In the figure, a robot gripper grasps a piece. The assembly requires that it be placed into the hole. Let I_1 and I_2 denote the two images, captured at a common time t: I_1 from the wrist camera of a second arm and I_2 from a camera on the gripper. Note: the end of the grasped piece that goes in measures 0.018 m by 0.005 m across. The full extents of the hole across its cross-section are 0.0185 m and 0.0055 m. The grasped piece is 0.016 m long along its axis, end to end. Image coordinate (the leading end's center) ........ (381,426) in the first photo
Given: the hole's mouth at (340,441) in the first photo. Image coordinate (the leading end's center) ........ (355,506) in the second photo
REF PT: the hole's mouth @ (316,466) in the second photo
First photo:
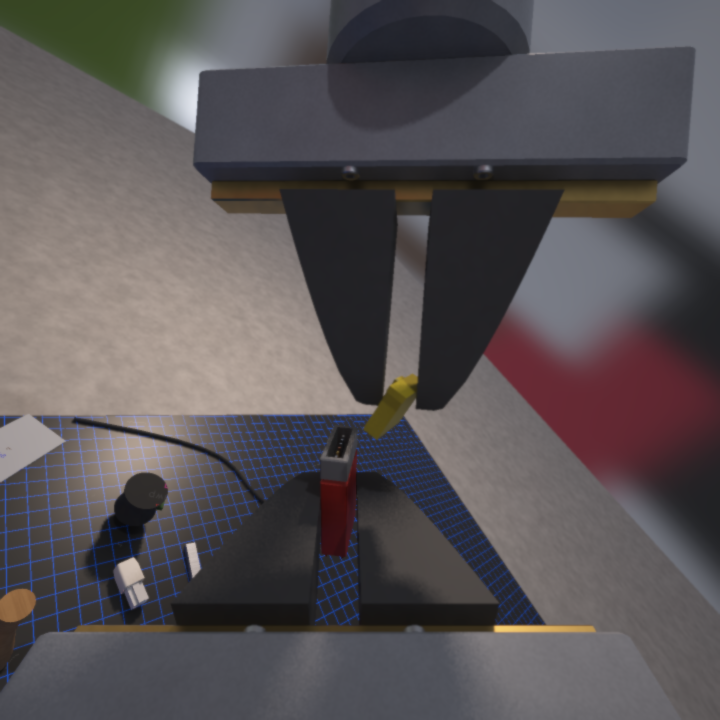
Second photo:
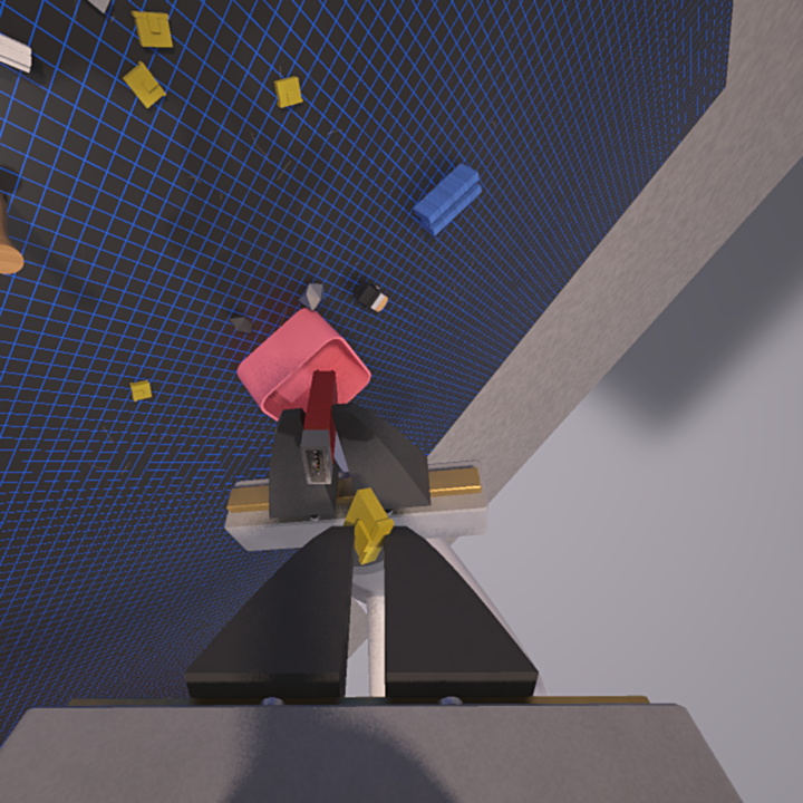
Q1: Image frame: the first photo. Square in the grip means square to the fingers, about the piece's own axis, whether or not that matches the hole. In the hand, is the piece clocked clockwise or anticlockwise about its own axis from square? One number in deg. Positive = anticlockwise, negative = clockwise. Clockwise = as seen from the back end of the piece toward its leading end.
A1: -20

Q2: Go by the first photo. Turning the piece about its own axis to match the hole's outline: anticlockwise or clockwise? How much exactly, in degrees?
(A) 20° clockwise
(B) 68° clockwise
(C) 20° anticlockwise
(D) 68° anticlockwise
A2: C

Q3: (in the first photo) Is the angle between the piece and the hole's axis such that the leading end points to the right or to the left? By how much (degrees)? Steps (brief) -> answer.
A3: Leading end at (381,426)
10 mm back along its center line: (399,400)
If it were straight, that would be at (383,395)
The difference has a component of 16.1 px to the right
At about 3.47 px/mm, that's 16.1 / 3.47 = 4.6 mm
Its back end leans asin(4.6 / 10) = 27° that way, so its leading end points to the left
Final answer: 27° left

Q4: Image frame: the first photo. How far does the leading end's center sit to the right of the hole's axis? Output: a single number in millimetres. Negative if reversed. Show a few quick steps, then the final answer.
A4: Leading end at (381,426), hole at (340,441)
Gap along the axis ≈ 11.3 mm
Pushed straight in, it lands at (380,458)
Its miss has a component of 40.4 px to the right
Scale that way ≈ 3.13 px/mm
Offset = 40.4 / 3.13 = 12.9 mm
Final answer: +12.9

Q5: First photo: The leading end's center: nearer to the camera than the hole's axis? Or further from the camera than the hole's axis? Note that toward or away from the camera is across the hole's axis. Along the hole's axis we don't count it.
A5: Nearer
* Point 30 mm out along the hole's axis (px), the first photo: (340,356)
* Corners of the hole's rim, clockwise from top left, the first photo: (337,427), (352,428), (343,458), (325,456)
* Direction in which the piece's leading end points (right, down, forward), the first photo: [-0.47, 0.80, 0.38]
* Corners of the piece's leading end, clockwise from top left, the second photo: (357,489), (370,487), (354,521), (342,524)
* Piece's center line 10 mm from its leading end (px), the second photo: (369,529)
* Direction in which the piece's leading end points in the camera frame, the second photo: [-0.47, -0.63, 0.62]
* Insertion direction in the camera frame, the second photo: [-0.01, -0.71, 0.70]
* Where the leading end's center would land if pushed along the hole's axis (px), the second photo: (357,478)
